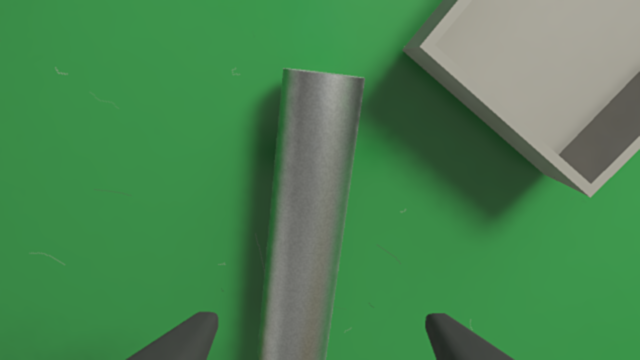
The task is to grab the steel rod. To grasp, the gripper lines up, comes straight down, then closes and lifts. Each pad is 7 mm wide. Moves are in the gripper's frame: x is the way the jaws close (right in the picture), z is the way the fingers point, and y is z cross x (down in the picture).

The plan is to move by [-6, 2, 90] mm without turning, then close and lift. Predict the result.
It's held firmly, and lifts cleanly.
